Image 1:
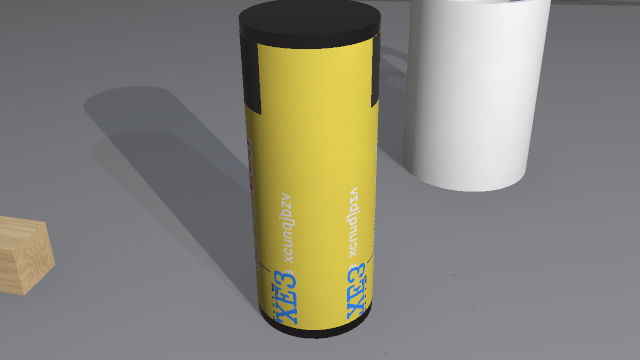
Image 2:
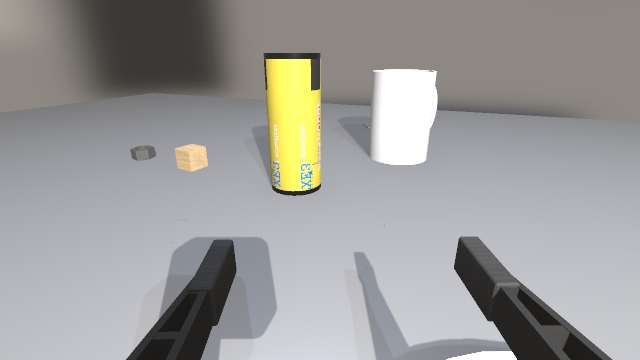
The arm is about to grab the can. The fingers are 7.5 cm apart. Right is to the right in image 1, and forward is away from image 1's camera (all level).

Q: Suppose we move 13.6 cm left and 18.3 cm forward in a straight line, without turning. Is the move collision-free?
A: No.
